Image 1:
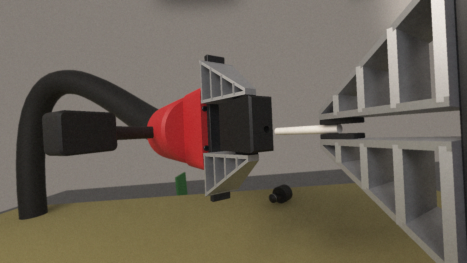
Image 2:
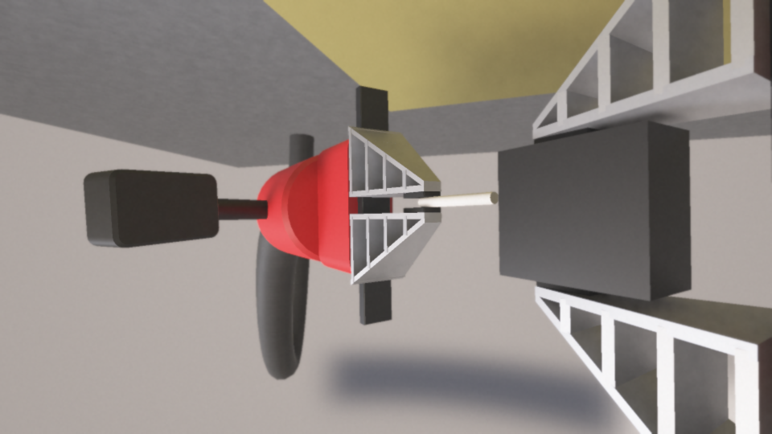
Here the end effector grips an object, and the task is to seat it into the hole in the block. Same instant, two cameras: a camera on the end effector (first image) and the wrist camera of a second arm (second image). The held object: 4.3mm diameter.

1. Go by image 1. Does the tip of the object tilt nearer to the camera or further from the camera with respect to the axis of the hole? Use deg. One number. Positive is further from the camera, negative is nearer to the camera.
1
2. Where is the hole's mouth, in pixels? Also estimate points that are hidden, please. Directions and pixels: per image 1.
(266, 129)
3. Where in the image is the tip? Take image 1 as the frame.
(277, 131)
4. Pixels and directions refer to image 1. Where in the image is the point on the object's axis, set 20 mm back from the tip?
(303, 130)
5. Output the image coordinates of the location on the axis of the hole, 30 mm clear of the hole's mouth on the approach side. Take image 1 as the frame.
(303, 127)
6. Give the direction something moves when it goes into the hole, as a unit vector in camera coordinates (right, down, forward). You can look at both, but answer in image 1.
[-0.53, 0.03, 0.85]
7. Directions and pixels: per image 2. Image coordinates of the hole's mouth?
(523, 201)
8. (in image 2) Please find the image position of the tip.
(494, 197)
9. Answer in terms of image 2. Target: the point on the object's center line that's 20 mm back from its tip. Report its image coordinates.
(454, 200)
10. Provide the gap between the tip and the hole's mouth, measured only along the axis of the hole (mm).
10.9
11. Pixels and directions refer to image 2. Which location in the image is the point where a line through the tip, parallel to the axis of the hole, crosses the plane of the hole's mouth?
(520, 196)
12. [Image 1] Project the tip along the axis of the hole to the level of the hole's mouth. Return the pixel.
(265, 131)
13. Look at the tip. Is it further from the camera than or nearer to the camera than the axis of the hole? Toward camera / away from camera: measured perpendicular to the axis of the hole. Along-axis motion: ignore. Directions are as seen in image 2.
nearer
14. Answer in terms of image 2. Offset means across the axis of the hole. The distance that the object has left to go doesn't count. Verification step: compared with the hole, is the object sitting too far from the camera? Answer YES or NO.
NO
